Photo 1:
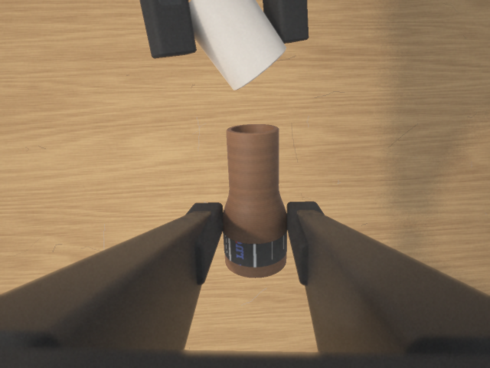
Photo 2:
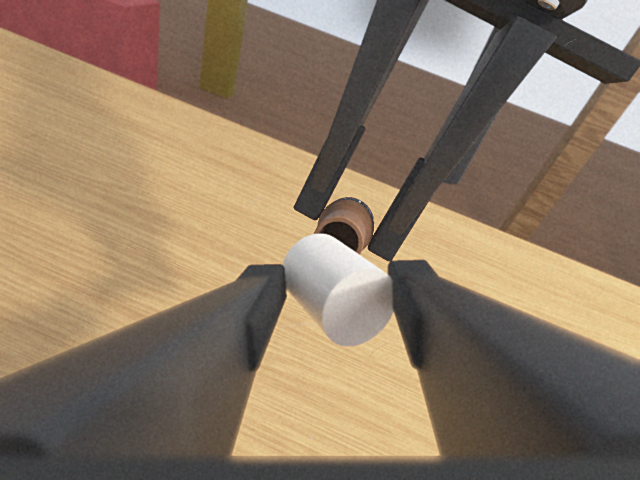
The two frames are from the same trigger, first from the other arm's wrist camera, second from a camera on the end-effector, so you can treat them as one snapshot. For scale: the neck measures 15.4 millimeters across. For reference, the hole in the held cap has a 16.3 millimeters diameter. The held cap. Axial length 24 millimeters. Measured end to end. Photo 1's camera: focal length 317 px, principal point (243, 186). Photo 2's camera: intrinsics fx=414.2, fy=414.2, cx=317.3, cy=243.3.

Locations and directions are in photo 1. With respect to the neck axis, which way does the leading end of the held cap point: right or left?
right
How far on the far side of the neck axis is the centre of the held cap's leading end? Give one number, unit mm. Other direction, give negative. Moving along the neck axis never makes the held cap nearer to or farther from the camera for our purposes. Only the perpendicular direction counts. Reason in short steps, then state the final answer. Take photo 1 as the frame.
Leading end at (259, 69), neck at (252, 128)
Gap along the axis ≈ 15.8 mm
Pushed straight on, it lands at (260, 124)
Its miss has a component of 3.5 px to the far side
Scale that way ≈ 0.61 px/mm
Offset = 3.5 / 0.61 = 5.7 mm
Final answer: 5.7
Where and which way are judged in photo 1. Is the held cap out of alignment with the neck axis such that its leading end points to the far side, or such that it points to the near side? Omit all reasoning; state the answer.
far side
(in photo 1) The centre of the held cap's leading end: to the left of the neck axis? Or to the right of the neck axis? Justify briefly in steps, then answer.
Leading end at (259, 69), neck at (252, 128)
Gap along the axis ≈ 15.8 mm
Pushed straight on, it lands at (260, 124)
Its miss has a component of 8.0 px right
Scale that way ≈ 3.37 px/mm
Offset = 8.0 / 3.37 = 2.4 mm
Final answer: right
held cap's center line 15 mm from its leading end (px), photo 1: (226, 23)
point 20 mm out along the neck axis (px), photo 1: (250, 53)
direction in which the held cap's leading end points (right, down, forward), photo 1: [0.61, 0.71, 0.35]
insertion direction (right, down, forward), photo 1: [0.04, 0.93, 0.36]
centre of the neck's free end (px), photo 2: (337, 242)
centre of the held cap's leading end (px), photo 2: (314, 267)
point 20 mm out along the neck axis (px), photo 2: (329, 256)
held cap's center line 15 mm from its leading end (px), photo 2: (341, 291)
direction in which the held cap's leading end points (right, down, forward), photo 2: [-0.44, -0.33, 0.83]
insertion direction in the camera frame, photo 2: [0.14, -0.18, 0.97]
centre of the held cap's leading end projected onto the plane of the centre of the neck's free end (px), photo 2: (321, 254)
